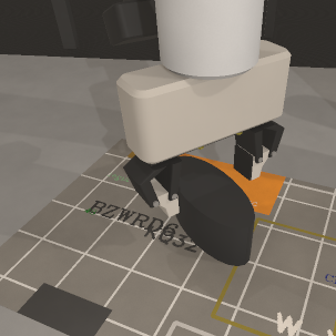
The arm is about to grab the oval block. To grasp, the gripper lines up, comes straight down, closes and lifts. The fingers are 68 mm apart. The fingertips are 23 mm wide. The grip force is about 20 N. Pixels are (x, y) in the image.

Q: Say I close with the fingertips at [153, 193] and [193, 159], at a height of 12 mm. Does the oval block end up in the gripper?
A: No.
